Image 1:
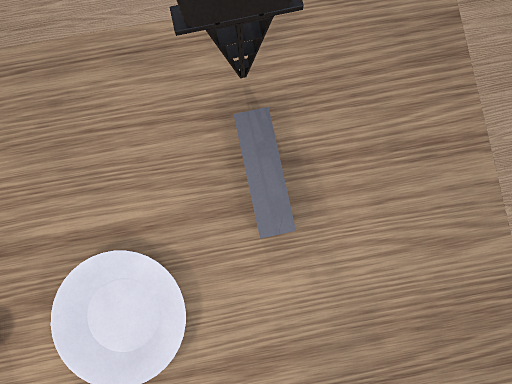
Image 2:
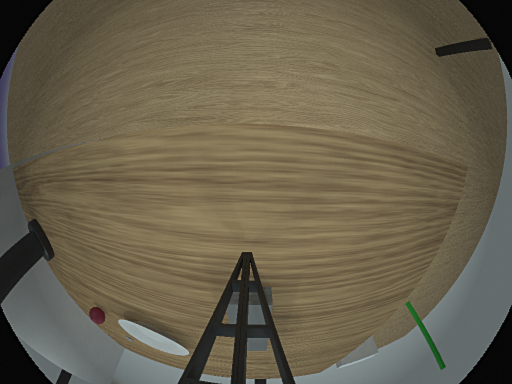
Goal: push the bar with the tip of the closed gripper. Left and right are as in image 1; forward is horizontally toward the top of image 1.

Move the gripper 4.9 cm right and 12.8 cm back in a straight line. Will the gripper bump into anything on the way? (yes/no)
yes
